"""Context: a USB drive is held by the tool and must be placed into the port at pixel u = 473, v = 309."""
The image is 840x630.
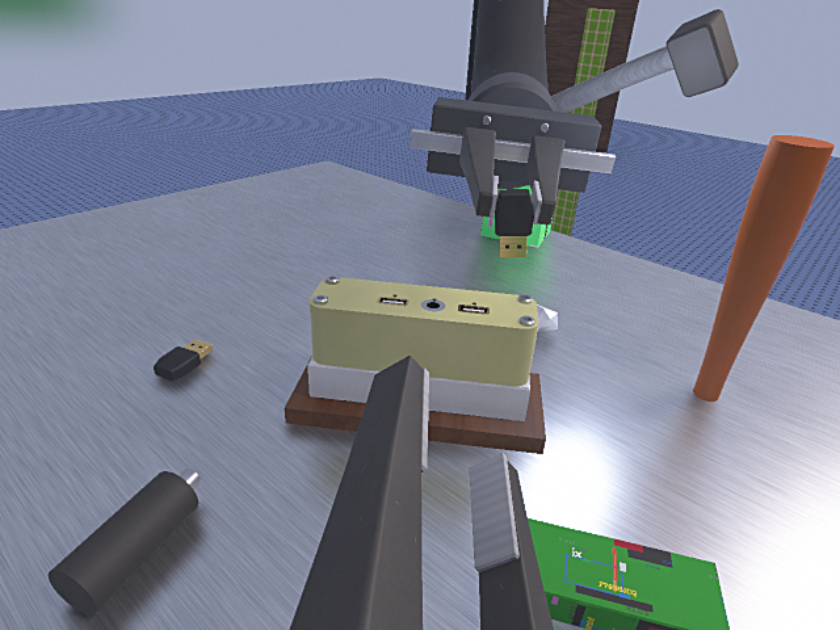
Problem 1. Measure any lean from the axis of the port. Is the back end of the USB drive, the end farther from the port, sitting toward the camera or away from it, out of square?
Toward the camera
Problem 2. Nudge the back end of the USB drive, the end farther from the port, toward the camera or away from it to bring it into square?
Away from it
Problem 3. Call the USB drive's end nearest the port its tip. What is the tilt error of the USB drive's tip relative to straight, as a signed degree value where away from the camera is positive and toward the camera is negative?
+8°
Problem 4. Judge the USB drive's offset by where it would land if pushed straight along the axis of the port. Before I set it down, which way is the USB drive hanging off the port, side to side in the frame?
Right
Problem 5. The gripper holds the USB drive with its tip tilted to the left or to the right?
The tip is tilted to the right.
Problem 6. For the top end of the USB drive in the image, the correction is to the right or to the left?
right
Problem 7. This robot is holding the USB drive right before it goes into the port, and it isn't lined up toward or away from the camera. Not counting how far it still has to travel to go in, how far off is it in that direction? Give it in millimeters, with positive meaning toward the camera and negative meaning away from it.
-17.4 mm
